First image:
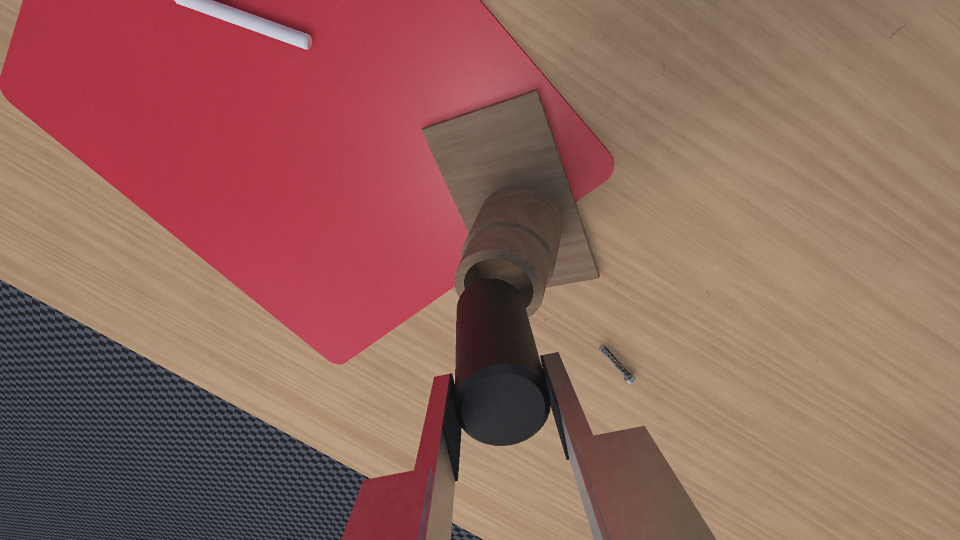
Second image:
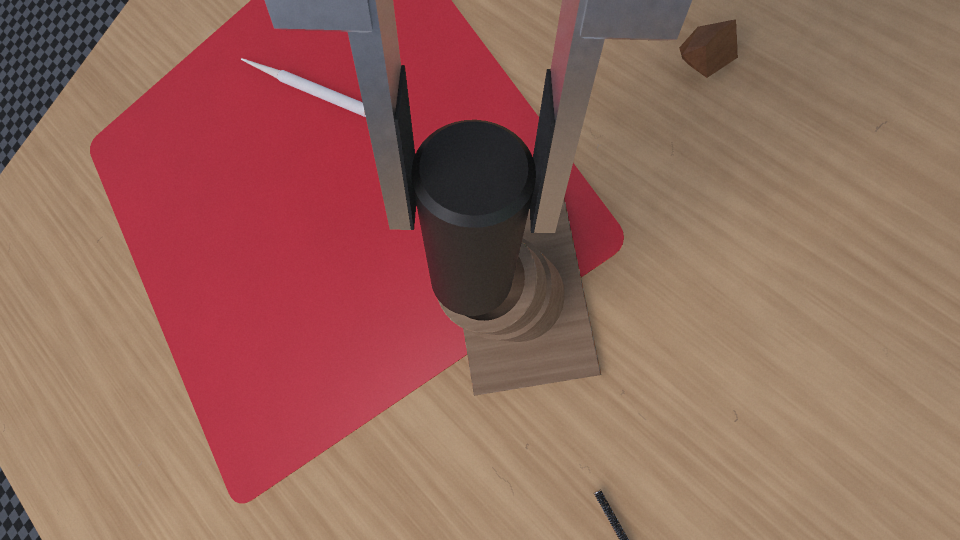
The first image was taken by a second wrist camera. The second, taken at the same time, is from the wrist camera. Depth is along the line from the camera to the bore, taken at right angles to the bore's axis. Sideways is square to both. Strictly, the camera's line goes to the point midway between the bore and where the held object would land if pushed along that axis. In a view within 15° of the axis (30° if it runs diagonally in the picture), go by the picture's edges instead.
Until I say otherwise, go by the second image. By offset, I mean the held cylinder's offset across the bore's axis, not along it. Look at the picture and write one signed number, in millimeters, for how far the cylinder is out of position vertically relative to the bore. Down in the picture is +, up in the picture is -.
+1.7 mm

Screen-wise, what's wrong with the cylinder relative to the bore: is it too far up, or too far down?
It's too far down on the screen.

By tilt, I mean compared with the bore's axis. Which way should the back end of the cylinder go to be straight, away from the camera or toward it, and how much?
Away from the camera, 11.2 degrees.

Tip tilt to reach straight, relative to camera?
11.2° toward the camera.

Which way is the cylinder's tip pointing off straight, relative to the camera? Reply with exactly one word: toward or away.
away

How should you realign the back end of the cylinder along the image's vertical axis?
Tilt it down

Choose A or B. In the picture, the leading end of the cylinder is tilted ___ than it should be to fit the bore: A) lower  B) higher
A
